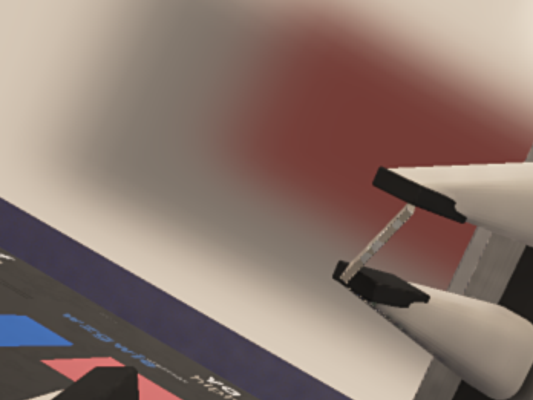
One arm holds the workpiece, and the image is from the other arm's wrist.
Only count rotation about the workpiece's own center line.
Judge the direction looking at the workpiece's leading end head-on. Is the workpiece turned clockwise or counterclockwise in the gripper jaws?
clockwise
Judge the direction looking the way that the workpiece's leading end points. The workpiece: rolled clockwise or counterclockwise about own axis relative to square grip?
counterclockwise
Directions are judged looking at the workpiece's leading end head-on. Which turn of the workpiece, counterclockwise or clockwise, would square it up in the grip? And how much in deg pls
20° counterclockwise
